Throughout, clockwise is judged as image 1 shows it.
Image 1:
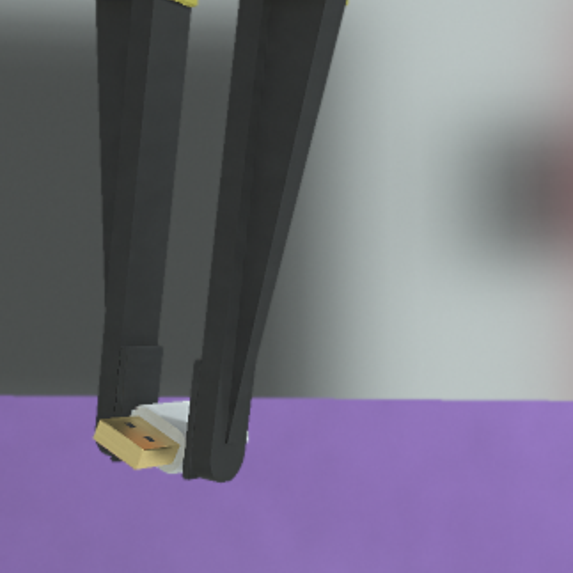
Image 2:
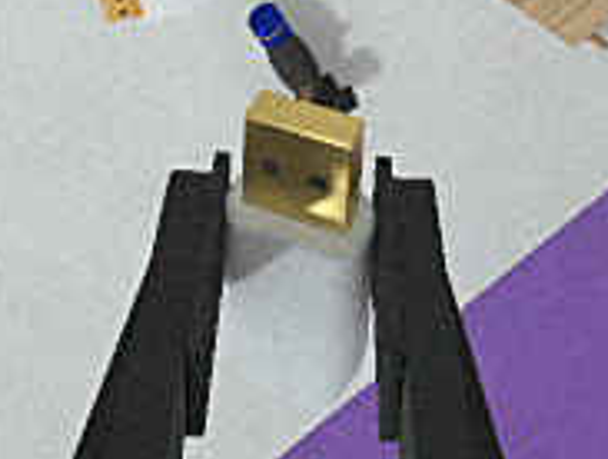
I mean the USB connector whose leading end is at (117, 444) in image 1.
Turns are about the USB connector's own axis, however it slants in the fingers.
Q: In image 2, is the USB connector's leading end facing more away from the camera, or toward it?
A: toward

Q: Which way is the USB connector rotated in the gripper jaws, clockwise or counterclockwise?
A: clockwise
